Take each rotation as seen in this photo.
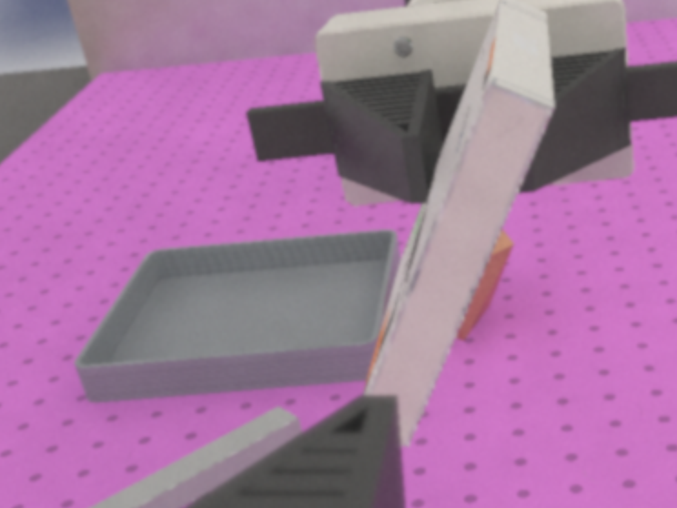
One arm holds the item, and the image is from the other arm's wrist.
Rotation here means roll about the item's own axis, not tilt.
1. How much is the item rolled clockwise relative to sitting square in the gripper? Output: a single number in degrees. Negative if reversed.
29

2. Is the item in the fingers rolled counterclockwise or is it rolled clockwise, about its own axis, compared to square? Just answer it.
clockwise
